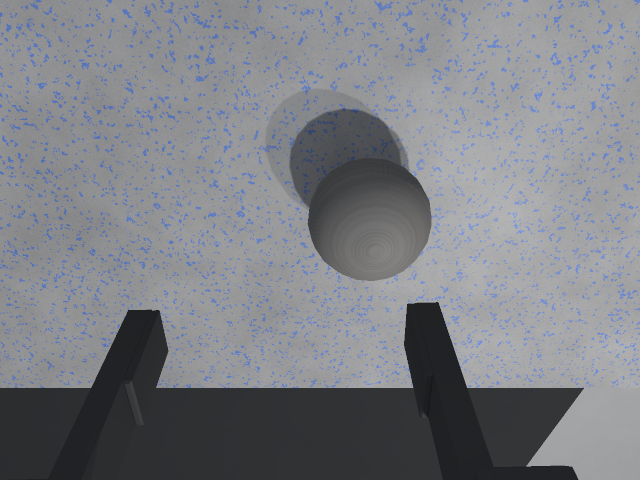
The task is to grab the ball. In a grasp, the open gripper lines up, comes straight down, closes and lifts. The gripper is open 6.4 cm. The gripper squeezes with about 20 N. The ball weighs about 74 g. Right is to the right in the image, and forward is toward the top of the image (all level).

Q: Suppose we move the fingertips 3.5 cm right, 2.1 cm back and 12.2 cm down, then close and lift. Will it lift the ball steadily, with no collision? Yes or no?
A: Yes

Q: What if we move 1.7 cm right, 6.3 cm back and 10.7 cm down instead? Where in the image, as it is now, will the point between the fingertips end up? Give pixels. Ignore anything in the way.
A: [331, 284]

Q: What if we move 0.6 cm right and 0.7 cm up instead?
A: [308, 344]
